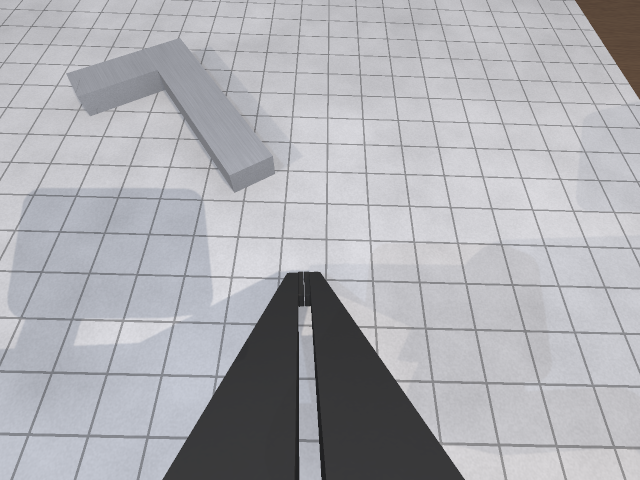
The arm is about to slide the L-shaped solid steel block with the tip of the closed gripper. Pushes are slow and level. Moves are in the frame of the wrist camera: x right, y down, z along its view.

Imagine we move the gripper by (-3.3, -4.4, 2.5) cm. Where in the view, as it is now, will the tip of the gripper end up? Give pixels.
(229, 168)

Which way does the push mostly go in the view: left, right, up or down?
up

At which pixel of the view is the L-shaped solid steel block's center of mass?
(179, 99)

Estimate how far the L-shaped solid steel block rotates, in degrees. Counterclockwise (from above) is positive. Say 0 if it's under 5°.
0
